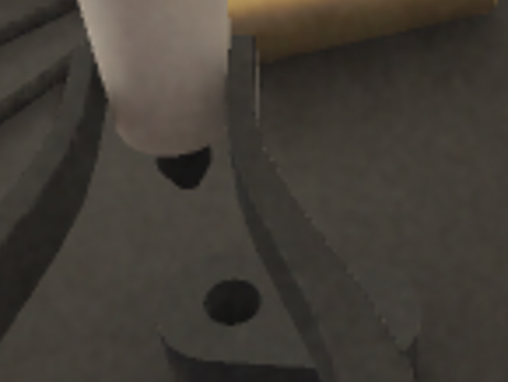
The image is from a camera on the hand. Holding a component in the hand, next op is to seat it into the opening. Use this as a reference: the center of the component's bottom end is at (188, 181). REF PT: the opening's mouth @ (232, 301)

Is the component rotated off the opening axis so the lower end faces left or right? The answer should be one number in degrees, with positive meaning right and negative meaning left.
0
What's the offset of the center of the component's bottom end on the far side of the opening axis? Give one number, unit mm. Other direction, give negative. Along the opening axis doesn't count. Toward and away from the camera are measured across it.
7.2
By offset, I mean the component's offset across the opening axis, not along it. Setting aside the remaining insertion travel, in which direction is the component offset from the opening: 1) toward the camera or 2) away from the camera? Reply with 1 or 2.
2
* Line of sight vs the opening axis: 37°
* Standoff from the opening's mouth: 27.2 mm
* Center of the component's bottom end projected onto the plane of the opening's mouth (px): (208, 276)
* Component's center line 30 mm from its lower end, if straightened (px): (163, 48)
